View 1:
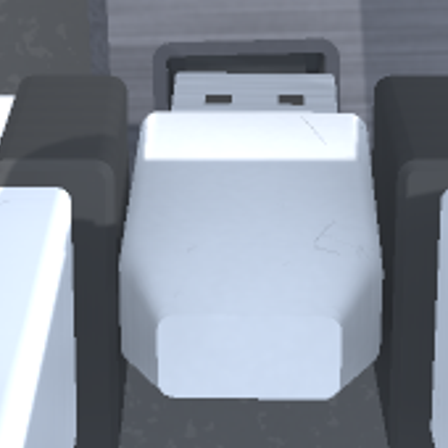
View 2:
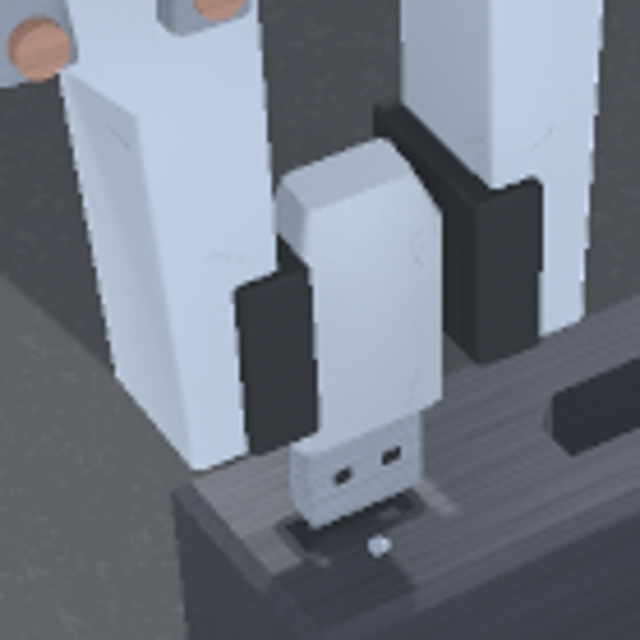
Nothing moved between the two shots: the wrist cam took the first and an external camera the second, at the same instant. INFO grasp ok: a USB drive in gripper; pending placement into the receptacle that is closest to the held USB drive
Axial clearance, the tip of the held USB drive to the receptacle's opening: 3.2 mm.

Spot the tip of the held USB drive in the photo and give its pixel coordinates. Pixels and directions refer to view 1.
(254, 100)

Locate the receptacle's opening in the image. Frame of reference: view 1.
(246, 84)

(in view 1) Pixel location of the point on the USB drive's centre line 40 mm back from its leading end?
(249, 355)

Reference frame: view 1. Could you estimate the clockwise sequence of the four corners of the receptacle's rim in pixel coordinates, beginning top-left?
(166, 56), (325, 52), (325, 111), (168, 115)

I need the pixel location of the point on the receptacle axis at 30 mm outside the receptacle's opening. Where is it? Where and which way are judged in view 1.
(253, 215)

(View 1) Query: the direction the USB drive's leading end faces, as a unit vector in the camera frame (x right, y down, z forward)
[0.03, -0.44, 0.90]

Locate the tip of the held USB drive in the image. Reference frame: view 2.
(356, 492)

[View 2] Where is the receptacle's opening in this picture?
(350, 517)

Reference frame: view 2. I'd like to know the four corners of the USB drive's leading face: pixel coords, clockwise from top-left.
(290, 500), (398, 454), (421, 483), (313, 530)

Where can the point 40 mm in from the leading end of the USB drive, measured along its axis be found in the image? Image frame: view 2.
(347, 176)

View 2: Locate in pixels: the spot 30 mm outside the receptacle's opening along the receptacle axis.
(337, 271)

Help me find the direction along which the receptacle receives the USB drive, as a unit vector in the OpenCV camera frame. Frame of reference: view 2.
[-0.01, 0.69, 0.72]

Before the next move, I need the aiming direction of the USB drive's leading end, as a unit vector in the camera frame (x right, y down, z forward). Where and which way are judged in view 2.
[-0.04, 0.63, 0.78]

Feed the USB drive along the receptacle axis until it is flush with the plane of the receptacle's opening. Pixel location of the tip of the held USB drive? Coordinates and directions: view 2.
(357, 516)

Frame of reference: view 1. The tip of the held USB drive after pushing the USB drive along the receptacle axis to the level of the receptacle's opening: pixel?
(254, 88)

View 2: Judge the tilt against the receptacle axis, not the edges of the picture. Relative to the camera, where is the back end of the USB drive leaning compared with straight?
Toward the camera

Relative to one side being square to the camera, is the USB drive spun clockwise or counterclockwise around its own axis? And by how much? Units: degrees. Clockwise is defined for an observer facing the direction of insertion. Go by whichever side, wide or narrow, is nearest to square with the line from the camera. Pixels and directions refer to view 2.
Counterclockwise, 29°

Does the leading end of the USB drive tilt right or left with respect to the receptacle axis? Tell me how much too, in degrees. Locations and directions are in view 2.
Left, 1°

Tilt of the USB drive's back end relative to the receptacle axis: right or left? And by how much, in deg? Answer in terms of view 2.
Right, 1°

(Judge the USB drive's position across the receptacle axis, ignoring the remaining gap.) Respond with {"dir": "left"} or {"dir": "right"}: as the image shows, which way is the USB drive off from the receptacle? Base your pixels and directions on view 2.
{"dir": "right"}

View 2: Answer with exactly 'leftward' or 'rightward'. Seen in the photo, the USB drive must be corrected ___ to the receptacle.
leftward

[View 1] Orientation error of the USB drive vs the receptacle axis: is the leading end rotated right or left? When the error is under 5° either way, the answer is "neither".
neither

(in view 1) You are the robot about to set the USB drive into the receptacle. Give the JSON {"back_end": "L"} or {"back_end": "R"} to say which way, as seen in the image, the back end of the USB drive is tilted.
{"back_end": "L"}
